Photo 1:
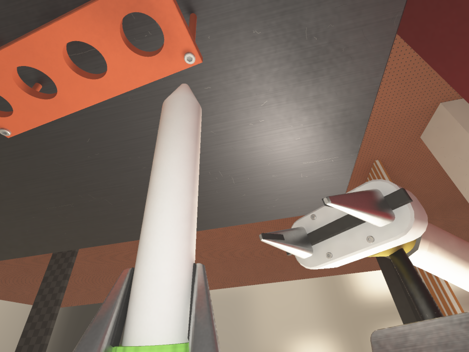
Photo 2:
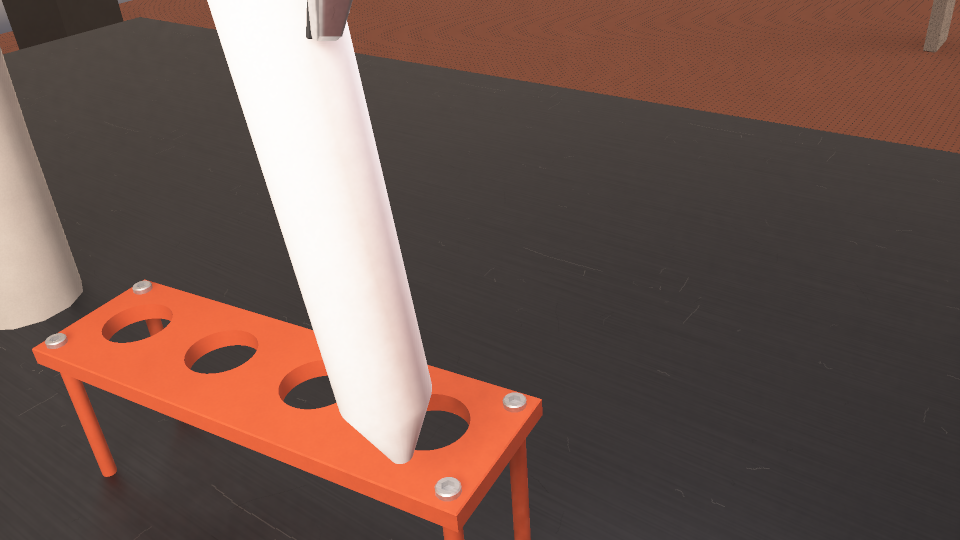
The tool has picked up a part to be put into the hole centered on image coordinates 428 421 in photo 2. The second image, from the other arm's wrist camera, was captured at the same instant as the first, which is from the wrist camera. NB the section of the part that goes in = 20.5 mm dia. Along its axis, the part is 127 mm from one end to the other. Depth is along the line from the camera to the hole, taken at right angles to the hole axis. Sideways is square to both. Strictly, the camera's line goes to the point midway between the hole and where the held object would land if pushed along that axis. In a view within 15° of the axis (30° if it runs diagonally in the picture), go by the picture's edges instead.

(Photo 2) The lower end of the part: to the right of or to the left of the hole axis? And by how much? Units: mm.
left, 7.6 mm
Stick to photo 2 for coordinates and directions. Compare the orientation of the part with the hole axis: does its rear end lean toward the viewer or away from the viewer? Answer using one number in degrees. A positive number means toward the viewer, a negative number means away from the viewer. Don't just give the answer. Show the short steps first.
Tip at (402, 455)
50 mm back along its center line: (351, 273)
If it were straight, that would be at (372, 266)
The difference has a component of 2.7 px toward the viewer
At about 2.56 px/mm, that's 2.7 / 2.56 = 1.1 mm
Its rear end leans asin(1.1 / 50) = 1° that way, so its tip points away from the viewer
Final answer: 1
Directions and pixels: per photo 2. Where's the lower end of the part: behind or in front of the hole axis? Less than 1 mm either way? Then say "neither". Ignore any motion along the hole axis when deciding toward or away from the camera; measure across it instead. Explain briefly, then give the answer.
Photo 2: tip at (402, 455), hole at (428, 421)
Photo 1: tip at (184, 87), hole at (142, 36)
Let g be the gap along the axis, d the offset away from photo 2's camera, and s the offset to the right in photo 2
s ≈ -7.6 mm
In photo 2 it looks -6.8 mm out along the axis: 0.76 g + 0.65 d + 0.01 s = -6.8
In photo 1 it looks 28.3 mm across the axis (right is positive): -1.0 d - 0.04 s = 28.3
Solving: g = 15.1 mm, d = -28.0 mm
Final answer: in front
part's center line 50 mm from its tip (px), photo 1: (177, 158)
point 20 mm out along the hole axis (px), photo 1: (135, 55)
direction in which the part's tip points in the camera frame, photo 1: [-0.04, -0.85, 0.53]
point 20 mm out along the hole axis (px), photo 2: (420, 361)
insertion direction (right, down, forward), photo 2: [0.07, 0.86, 0.51]
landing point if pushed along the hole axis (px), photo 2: (409, 503)
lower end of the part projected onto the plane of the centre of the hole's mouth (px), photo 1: (186, 72)
